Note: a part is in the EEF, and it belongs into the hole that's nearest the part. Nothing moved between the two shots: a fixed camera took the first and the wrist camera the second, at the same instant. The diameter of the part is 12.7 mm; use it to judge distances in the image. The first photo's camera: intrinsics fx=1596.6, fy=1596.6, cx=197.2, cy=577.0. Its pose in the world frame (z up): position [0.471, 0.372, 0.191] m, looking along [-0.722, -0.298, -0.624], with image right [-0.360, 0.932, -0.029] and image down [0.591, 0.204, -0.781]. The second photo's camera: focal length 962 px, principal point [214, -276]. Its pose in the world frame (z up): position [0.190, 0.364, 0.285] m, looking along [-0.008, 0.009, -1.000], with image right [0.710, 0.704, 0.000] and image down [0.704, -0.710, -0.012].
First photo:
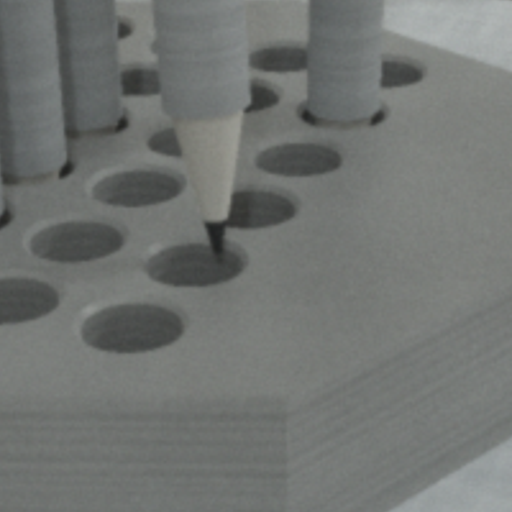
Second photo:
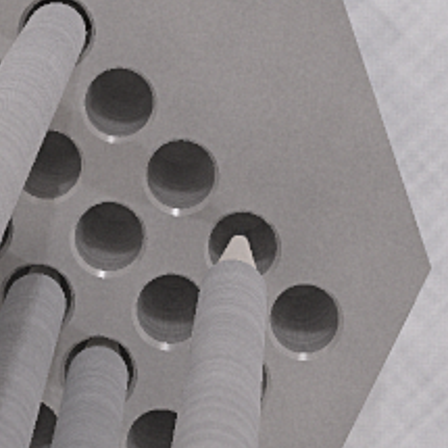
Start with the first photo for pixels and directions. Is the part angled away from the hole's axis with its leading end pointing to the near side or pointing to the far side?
near side
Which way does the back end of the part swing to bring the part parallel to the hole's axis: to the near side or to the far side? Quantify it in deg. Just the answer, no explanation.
4° to the near side
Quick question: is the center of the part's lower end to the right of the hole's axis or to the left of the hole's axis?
right
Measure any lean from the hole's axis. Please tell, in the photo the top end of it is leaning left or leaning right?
left
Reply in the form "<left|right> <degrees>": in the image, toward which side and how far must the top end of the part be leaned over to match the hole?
right 3
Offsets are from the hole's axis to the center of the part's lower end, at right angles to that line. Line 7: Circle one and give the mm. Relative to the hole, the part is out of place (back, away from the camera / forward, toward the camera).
Back, away from the camera, 1.9 mm
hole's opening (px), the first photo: [193, 260]
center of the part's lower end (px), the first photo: [217, 252]
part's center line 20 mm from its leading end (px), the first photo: [207, 122]
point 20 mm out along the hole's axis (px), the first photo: [189, 133]
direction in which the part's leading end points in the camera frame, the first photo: [0.08, 0.82, 0.56]
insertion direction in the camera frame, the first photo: [0.03, 0.78, 0.62]
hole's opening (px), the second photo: [242, 248]
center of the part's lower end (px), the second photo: [241, 230]
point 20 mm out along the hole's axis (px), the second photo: [245, 304]
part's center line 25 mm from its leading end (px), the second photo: [232, 300]
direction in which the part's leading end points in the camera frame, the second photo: [0.09, 0.00, 1.00]
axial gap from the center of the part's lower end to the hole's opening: 0.2 mm
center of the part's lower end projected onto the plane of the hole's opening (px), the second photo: [241, 229]
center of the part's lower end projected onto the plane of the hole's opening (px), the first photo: [217, 253]
